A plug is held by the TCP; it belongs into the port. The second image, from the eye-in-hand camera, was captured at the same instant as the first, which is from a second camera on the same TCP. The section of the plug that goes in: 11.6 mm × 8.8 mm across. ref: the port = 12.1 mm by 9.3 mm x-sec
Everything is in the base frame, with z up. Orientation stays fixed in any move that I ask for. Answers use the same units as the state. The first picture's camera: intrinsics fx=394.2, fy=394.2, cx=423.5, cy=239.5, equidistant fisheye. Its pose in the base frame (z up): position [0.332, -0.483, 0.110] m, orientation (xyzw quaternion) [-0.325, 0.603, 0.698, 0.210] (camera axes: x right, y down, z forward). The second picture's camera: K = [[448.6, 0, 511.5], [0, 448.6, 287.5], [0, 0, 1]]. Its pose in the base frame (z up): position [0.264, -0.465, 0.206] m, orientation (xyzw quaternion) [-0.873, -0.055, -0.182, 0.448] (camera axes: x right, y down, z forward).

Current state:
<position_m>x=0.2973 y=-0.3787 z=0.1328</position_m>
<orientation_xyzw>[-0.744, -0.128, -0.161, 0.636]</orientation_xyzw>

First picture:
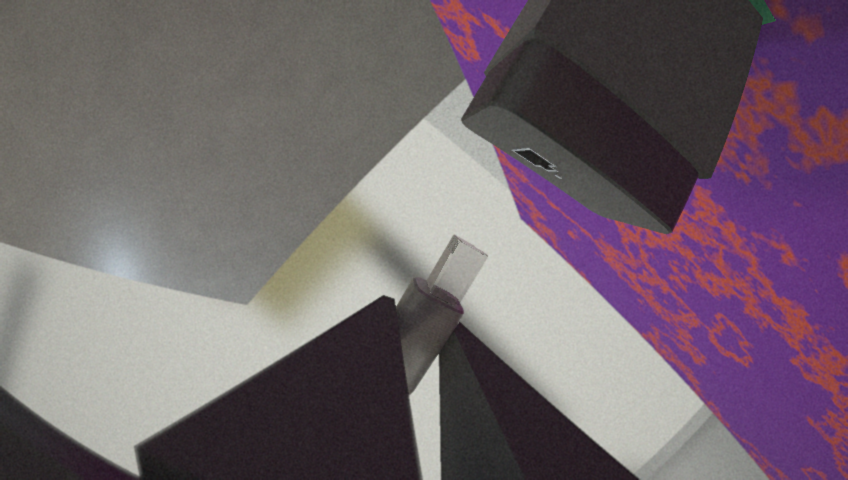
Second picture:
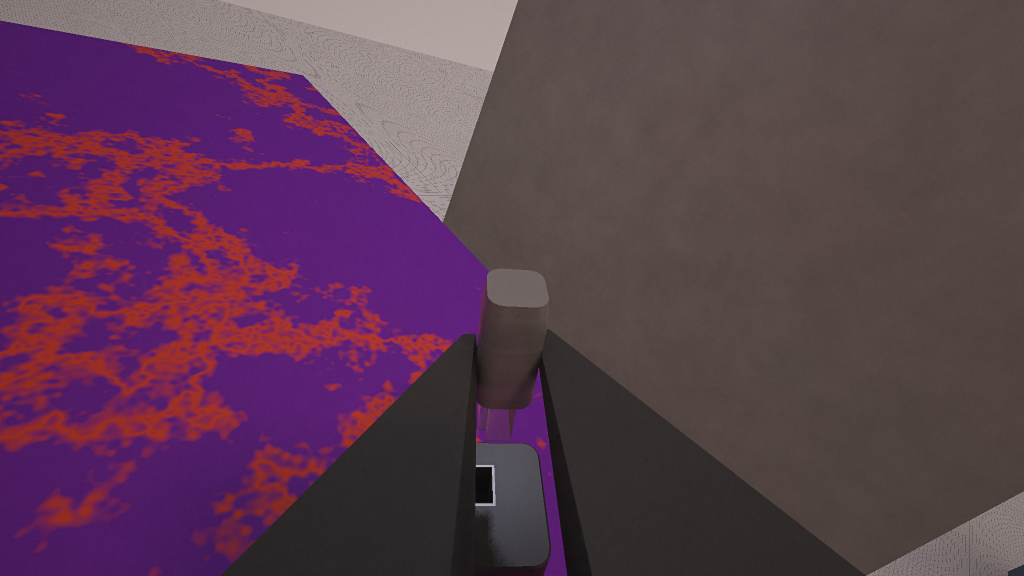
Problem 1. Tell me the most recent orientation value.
[-0.744, -0.128, -0.161, 0.636]

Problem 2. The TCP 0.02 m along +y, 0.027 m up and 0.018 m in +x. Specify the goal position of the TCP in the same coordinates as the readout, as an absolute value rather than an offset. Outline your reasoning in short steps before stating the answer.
Now at x=0.2973 y=-0.3787 z=0.1328
Move by x=0.0180 y=0.0200 z=0.0270
x: 0.2973 + 0.0180 = 0.3153
y: -0.3787 + 0.0200 = -0.3587
z: 0.1328 + 0.0270 = 0.1598
Answer: x=0.3153 y=-0.3587 z=0.1598

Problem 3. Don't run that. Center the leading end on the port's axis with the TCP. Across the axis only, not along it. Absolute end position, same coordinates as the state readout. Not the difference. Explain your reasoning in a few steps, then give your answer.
Now at x=0.2973 y=-0.3787 z=0.1328
Move by x=-0.0025 y=-0.0024 z=-0.0007
x: 0.2973 - 0.0025 = 0.2948
y: -0.3787 - 0.0024 = -0.3811
z: 0.1328 - 0.0007 = 0.1321
Answer: x=0.2948 y=-0.3811 z=0.1321
